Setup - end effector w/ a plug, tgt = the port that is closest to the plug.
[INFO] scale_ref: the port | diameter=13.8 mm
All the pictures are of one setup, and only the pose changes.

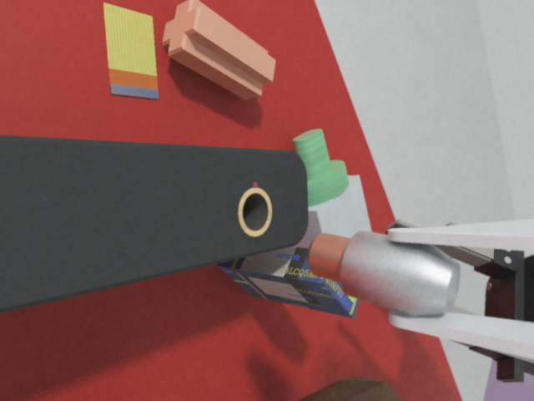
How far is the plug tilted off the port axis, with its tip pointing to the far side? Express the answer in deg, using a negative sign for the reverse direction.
-4
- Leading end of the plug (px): (315, 252)
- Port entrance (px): (255, 212)
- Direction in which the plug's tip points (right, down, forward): [-0.78, -0.14, 0.61]

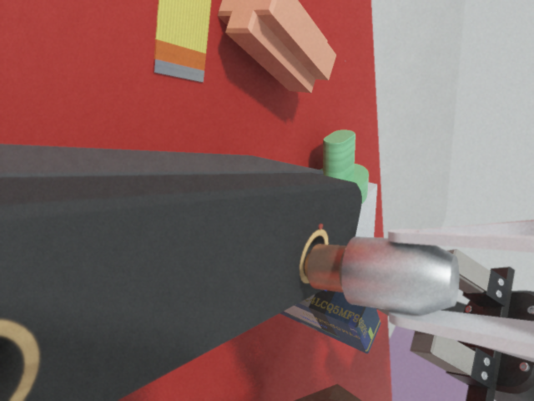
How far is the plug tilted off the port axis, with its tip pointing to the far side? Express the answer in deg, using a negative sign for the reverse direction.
+5
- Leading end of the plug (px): (312, 265)
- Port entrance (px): (314, 256)
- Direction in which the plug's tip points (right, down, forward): [-0.82, 0.00, 0.57]

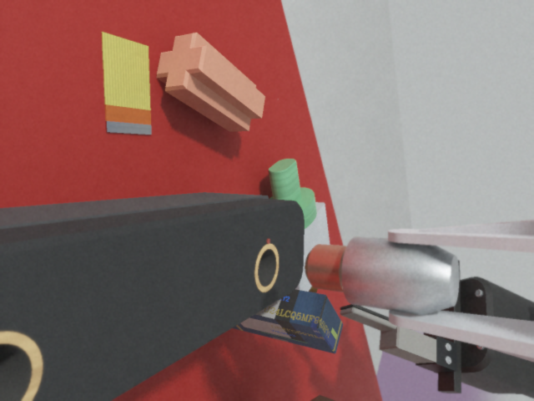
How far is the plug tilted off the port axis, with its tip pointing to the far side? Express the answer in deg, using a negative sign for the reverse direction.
+6
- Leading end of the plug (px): (312, 265)
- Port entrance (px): (267, 267)
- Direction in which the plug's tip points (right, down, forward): [-0.82, 0.00, 0.57]

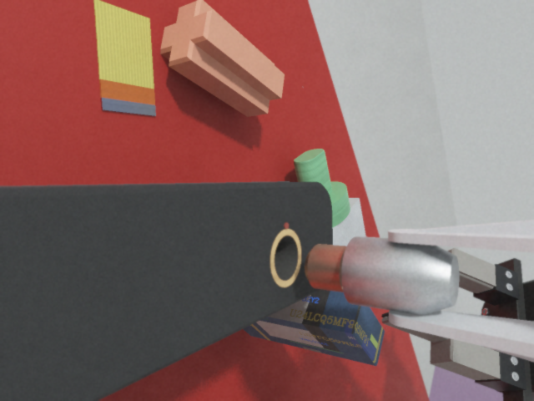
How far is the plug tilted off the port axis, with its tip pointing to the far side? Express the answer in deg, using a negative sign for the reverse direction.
0
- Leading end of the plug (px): (312, 265)
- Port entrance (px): (286, 257)
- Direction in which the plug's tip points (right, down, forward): [-0.82, 0.00, 0.57]

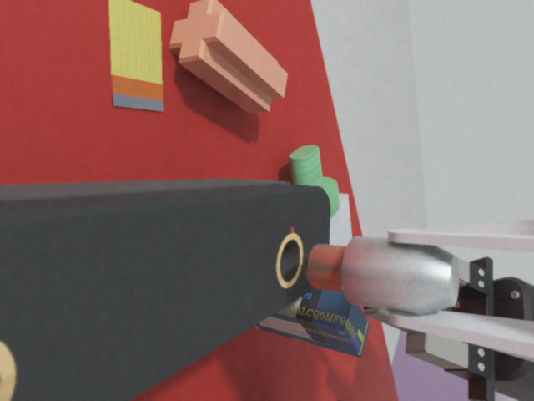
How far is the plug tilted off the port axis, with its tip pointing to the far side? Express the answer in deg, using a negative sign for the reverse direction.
+4
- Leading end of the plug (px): (312, 265)
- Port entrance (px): (290, 260)
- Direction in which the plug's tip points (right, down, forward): [-0.82, 0.00, 0.57]

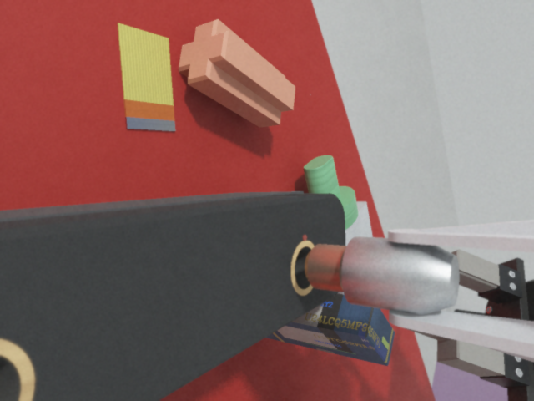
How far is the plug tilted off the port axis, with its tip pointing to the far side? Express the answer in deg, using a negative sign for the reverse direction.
0
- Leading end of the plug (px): (312, 265)
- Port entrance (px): (305, 267)
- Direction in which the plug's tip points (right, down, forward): [-0.82, 0.00, 0.57]

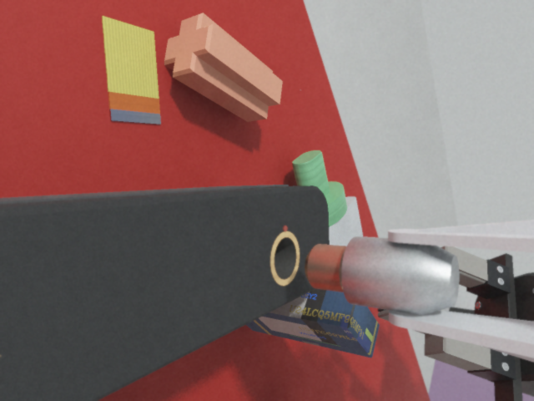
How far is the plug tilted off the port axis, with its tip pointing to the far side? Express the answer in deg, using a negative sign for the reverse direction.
0
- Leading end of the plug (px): (312, 265)
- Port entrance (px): (285, 258)
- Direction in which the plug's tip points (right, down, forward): [-0.82, 0.00, 0.57]

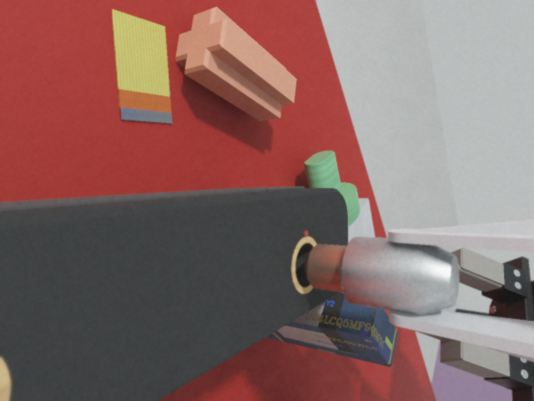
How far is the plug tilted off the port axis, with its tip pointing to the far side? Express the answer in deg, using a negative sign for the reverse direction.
0
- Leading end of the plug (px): (312, 265)
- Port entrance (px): (306, 264)
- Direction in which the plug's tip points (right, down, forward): [-0.82, 0.00, 0.57]
